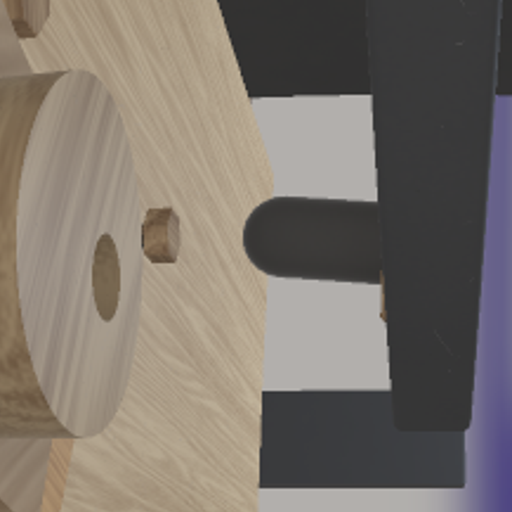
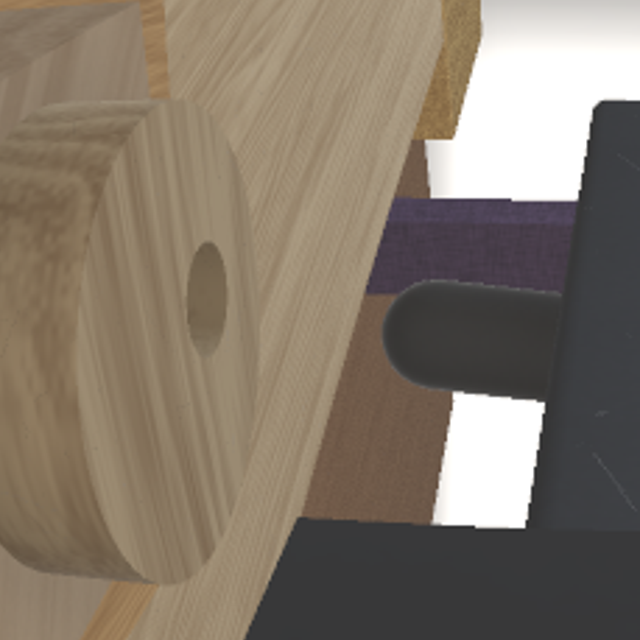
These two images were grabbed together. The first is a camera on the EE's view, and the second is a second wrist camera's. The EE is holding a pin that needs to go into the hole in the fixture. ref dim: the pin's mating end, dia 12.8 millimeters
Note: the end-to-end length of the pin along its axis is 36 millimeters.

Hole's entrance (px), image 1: (106, 277)
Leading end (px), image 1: (244, 234)
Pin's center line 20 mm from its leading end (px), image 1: (369, 242)
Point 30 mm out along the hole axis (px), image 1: (280, 272)
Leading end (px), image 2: (383, 328)
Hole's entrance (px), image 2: (207, 299)
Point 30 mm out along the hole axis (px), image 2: (435, 305)
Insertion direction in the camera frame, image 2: [-1.00, -0.02, 0.02]
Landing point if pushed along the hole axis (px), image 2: (182, 322)
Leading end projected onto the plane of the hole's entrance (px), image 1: (93, 240)
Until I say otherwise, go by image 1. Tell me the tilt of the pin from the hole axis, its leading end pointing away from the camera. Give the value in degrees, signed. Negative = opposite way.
3
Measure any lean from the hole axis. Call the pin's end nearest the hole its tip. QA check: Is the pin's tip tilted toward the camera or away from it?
The tip is tilted 3° away from the camera.
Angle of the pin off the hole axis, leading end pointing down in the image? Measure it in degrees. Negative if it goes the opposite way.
-5
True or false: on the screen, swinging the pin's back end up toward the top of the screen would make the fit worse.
False
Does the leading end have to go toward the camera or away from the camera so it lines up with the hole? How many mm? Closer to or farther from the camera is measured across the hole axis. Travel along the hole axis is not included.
Away, 6.5 mm
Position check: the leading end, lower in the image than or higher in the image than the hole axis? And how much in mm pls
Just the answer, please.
Higher, 6.2 mm
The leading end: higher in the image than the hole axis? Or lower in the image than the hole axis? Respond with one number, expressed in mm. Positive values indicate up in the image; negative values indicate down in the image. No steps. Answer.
6.2
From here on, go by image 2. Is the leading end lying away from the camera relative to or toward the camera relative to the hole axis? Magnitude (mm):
Toward, 8.5 mm
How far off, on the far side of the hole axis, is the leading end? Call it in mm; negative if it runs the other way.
-8.5
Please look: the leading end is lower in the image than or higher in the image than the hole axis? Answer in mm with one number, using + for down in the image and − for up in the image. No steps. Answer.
3.0
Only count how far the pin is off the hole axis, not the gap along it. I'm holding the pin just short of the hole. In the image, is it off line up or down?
down
